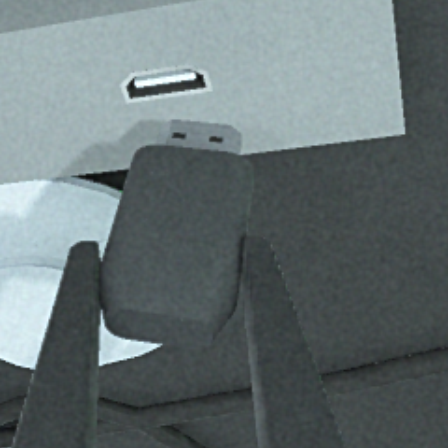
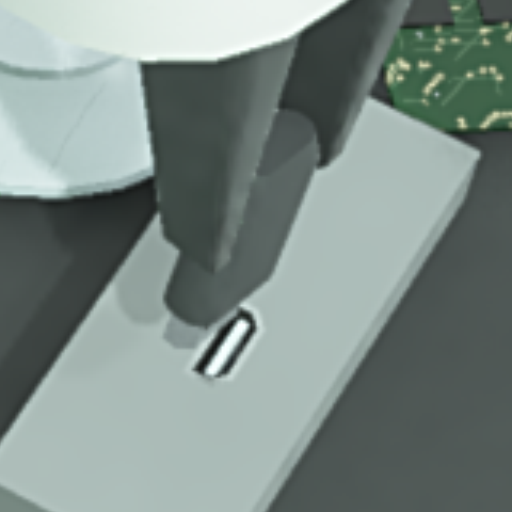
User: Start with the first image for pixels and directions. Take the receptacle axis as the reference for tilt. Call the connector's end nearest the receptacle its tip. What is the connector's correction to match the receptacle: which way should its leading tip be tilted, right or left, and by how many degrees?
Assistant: Left, 6 degrees

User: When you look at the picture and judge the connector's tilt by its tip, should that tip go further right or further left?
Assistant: The tip should go further left.

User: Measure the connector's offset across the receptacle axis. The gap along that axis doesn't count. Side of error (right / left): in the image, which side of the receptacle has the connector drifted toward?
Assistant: Right

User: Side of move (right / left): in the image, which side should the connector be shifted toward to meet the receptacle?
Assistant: Left

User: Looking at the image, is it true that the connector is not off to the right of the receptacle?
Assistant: No

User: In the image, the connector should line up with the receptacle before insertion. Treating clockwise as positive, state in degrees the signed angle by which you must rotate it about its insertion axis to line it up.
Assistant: -13°

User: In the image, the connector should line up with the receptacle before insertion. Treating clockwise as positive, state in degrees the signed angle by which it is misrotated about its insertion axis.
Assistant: +13°

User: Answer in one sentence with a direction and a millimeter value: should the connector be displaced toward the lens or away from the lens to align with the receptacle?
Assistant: It should be displaced 1 mm toward the lens.

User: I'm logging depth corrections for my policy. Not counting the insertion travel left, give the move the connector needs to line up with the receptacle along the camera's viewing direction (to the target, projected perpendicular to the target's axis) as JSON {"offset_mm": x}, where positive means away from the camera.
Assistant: {"offset_mm": -1}

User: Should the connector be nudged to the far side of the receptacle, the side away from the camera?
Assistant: No
